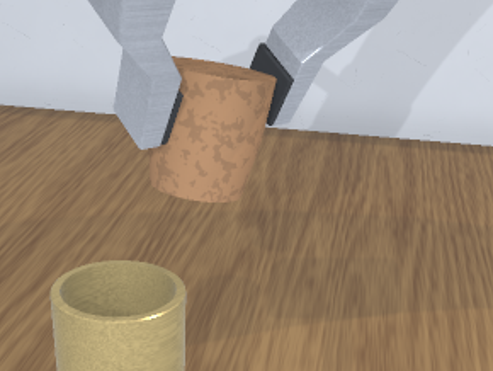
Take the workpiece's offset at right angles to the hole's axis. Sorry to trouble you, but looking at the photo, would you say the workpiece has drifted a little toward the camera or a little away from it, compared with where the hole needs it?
away

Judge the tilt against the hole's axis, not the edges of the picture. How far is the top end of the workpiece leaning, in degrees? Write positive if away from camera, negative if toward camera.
+5°

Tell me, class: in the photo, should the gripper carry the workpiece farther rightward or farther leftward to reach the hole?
It should carry it farther leftward.

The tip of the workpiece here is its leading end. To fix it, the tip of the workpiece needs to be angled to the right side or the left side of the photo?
It needs to be angled to the right side.
